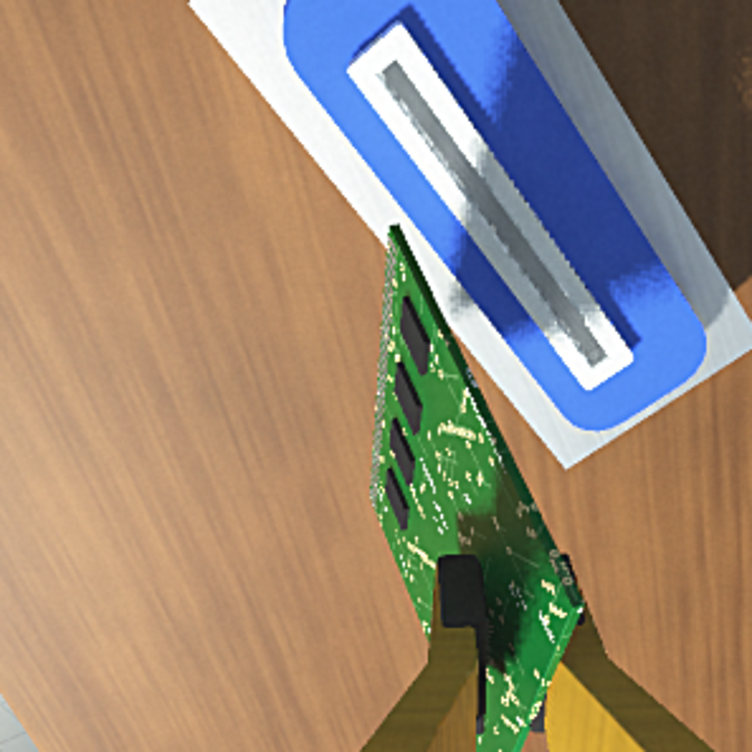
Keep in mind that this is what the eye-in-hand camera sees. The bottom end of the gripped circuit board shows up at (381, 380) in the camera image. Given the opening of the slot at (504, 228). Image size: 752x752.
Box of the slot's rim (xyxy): [378, 58, 609, 368]
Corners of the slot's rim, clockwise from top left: (378, 74), (396, 58), (609, 357), (593, 368)
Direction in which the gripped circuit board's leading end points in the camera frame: [-0.34, -0.84, 0.43]
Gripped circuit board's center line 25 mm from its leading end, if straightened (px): (390, 458)
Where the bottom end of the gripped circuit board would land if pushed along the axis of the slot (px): (372, 304)
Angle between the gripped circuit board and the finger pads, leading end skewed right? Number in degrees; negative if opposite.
-19
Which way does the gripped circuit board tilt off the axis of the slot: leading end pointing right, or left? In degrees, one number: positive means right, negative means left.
-10
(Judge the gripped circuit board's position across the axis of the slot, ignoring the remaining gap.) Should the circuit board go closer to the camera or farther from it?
Closer
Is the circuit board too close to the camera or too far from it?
Too far
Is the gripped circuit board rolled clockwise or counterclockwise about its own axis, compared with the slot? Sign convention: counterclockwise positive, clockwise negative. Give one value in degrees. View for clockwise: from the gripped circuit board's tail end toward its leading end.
-37
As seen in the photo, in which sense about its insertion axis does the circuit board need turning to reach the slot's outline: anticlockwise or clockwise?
anticlockwise
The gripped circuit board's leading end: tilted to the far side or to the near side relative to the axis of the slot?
Near side
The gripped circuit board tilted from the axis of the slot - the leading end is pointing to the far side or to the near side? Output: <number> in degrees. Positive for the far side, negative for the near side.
-25
